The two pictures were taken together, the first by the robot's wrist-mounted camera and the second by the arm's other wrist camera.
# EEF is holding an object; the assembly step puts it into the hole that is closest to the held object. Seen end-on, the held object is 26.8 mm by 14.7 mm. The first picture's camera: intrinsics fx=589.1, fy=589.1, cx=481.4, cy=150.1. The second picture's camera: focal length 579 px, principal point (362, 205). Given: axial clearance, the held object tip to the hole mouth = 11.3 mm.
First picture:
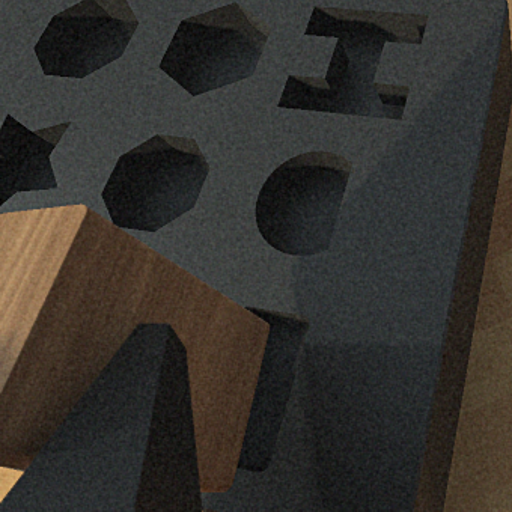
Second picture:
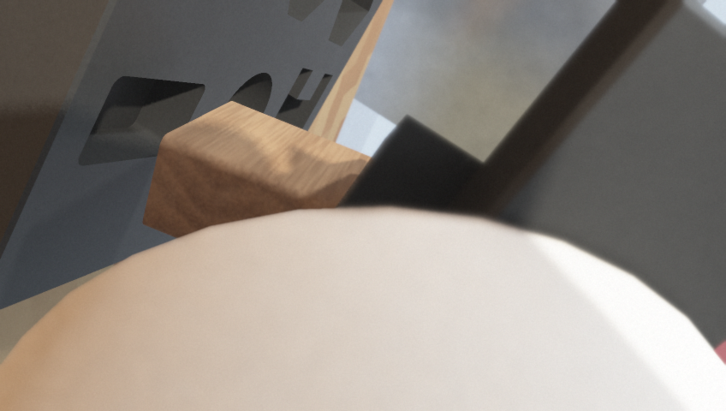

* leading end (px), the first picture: (214, 401)
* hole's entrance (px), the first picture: (252, 384)
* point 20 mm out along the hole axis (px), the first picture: (198, 371)
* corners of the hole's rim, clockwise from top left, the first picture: (239, 305), (312, 316), (266, 474), (187, 458)
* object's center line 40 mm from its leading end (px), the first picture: (10, 321)
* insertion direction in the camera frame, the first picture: [0.09, 0.45, 0.89]
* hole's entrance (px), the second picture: (149, 120)
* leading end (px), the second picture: (192, 157)
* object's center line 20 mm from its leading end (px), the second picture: (307, 203)
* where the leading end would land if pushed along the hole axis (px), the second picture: (136, 119)
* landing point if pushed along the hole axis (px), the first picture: (244, 405)

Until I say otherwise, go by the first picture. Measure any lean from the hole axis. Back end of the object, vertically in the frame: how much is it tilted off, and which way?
6.8°, up

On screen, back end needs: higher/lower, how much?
Lower, 6.8°

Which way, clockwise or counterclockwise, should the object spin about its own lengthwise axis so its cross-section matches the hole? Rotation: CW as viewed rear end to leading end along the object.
clockwise

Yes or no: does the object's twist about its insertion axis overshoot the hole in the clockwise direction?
No

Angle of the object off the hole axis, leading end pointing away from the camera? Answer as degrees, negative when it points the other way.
-10.0

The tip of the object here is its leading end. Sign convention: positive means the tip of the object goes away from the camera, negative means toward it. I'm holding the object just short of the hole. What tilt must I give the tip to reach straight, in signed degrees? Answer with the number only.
10.0

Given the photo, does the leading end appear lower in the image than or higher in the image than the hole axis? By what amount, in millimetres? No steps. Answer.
lower, 3.9 mm

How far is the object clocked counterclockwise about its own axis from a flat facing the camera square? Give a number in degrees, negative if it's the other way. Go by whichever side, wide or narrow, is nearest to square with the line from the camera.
17.4
